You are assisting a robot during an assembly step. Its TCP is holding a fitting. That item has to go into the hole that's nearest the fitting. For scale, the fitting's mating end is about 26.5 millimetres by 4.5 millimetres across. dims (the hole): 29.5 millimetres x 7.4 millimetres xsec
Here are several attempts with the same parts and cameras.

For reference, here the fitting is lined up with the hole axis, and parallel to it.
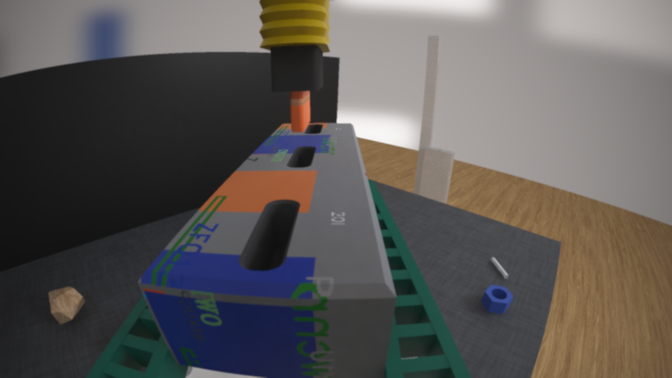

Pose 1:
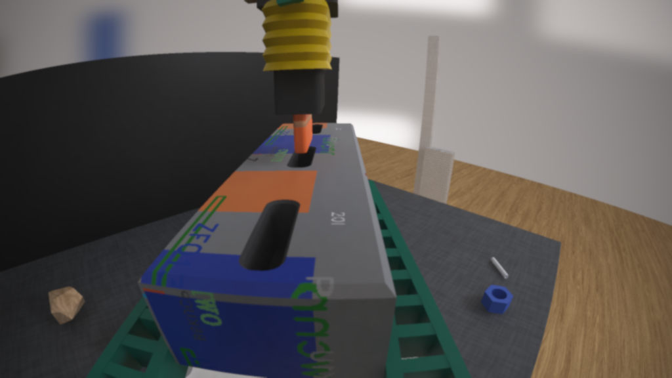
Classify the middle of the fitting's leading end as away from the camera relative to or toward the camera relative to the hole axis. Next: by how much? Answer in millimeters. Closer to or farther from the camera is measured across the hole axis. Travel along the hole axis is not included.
Away, 1 mm

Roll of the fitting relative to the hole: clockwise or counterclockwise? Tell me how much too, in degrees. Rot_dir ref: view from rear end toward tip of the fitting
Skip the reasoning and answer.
0°

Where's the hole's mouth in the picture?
(302, 155)

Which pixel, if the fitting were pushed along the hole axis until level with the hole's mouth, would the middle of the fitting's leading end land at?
(304, 155)

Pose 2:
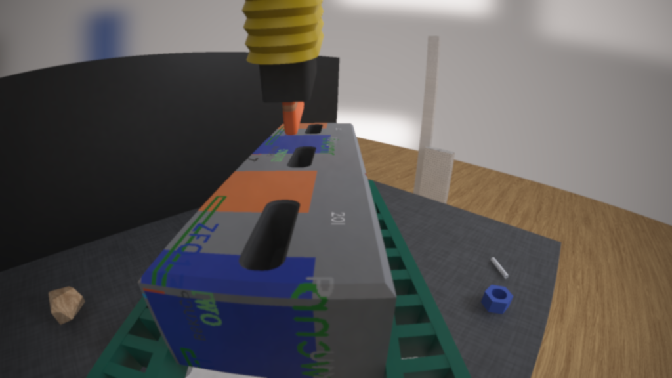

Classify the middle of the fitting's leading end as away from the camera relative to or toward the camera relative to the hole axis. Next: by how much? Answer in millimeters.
Away, 1 mm

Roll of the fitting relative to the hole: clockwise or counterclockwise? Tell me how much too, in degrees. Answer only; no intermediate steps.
0°

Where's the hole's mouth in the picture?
(302, 155)

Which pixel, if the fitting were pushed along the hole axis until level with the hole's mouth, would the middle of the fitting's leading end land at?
(296, 155)

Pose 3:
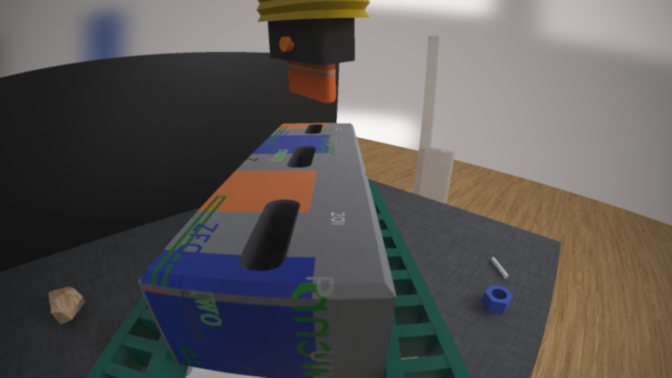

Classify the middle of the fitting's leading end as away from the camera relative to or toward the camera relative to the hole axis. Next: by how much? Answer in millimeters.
0 mm

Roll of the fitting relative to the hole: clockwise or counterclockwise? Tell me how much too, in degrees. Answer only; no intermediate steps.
Counterclockwise, 40°

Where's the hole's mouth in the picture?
(302, 155)

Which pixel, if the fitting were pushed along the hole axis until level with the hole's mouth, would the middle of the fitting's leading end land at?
(312, 155)

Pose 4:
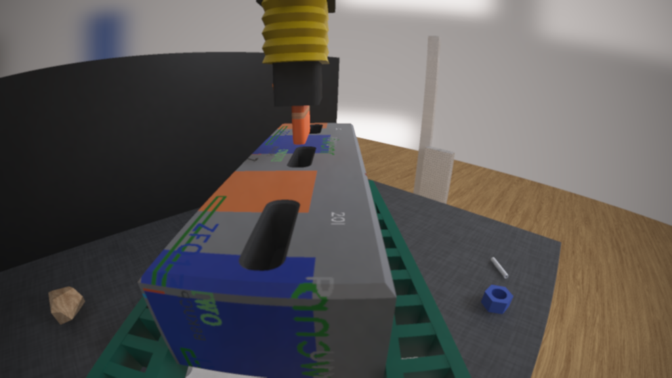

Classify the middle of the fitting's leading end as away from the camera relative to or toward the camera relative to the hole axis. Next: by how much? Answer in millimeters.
Away, 3 mm

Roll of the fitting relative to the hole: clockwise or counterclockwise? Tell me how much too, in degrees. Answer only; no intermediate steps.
Counterclockwise, 1°

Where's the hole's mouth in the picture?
(302, 155)

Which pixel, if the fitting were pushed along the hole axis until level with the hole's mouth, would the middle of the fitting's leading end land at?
(302, 153)

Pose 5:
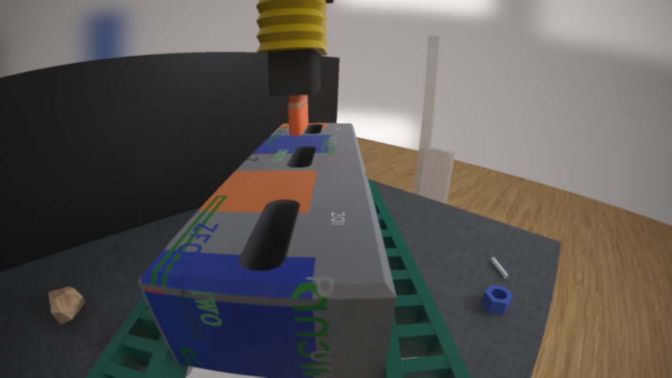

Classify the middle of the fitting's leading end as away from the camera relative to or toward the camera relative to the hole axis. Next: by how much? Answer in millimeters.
0 mm

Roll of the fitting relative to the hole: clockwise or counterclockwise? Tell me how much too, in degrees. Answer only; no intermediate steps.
0°

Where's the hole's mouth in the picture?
(302, 155)

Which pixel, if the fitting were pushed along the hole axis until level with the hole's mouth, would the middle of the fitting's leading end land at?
(300, 155)

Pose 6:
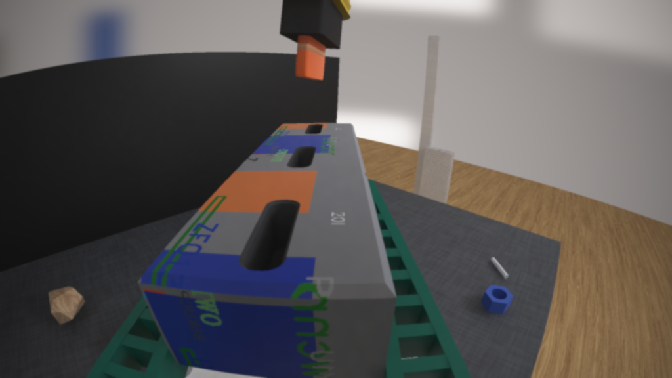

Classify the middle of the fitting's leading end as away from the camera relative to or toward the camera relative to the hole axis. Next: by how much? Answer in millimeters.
Away, 3 mm

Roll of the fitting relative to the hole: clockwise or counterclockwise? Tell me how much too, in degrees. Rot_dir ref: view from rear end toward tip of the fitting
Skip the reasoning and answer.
Clockwise, 11°

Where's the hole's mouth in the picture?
(302, 155)

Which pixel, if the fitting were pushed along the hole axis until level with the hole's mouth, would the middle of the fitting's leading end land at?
(312, 153)

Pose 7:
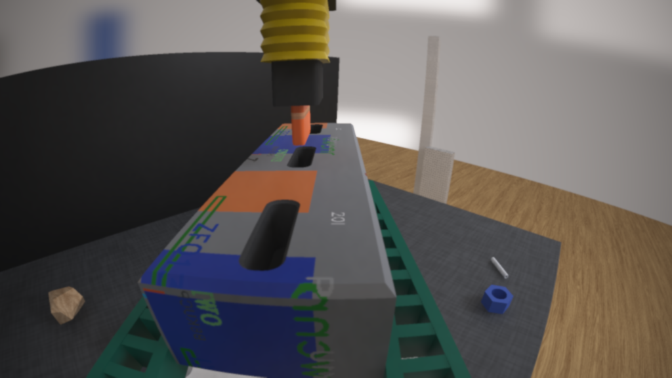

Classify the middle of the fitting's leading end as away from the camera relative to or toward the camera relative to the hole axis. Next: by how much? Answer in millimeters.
0 mm

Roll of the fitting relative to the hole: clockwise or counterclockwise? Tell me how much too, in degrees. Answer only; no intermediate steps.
0°

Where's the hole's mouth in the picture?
(302, 155)

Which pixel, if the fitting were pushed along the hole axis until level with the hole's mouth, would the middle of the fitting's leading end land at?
(302, 155)
